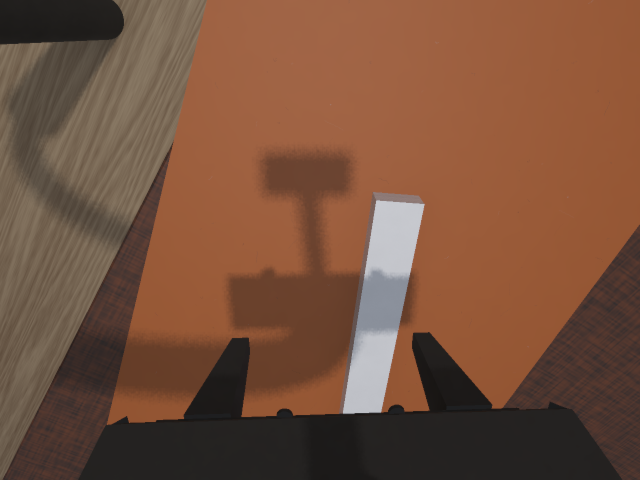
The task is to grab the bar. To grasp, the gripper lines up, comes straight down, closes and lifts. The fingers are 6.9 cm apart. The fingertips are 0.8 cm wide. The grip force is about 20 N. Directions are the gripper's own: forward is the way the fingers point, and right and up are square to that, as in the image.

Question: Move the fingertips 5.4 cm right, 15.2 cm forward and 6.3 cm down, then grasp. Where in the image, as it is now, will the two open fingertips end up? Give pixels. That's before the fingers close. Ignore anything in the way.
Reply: (345, 282) and (430, 279)

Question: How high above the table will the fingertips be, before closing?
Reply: 1.1 cm

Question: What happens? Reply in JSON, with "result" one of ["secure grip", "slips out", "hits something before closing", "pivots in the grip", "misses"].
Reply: {"result": "secure grip"}

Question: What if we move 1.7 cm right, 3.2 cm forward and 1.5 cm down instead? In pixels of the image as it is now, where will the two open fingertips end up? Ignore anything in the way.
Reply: (292, 324) and (428, 320)

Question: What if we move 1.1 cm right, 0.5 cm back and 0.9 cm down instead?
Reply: (276, 368) and (439, 363)
